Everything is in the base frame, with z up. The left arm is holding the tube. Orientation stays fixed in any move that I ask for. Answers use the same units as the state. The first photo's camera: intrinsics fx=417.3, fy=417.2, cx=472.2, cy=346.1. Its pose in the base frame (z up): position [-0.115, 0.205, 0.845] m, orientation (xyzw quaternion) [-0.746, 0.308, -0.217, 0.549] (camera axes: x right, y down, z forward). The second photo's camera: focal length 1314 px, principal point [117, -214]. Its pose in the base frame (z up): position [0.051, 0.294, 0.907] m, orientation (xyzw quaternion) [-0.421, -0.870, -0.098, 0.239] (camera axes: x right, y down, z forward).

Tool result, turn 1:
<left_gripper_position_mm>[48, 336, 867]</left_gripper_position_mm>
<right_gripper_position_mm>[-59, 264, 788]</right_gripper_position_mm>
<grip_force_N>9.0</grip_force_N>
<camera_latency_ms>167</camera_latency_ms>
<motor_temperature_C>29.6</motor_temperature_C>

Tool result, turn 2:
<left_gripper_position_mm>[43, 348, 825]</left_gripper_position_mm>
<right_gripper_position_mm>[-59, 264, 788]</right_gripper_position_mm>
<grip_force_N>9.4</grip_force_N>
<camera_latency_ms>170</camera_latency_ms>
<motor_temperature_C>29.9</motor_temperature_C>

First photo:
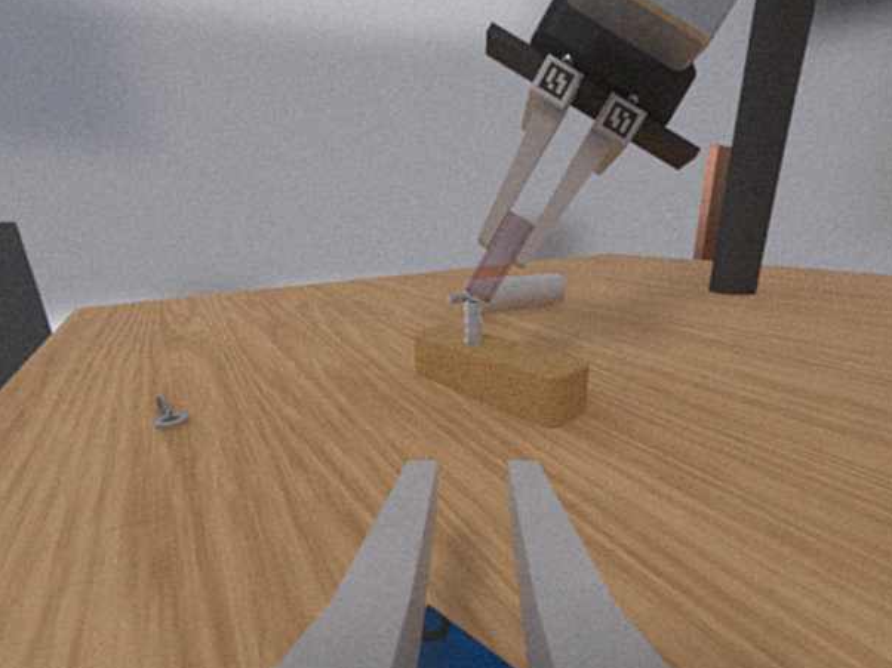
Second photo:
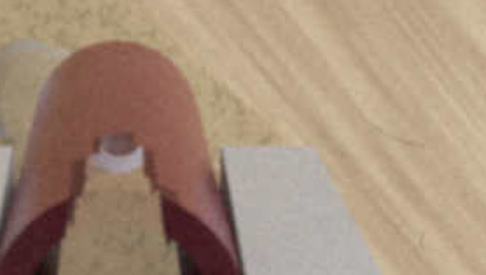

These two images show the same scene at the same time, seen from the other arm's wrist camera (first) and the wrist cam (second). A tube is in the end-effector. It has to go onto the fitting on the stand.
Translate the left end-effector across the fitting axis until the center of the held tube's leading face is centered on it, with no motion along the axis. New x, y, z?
[43, 351, 825]
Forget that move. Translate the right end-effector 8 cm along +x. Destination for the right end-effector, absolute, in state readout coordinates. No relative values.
[21, 264, 788]
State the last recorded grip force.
9.4 N
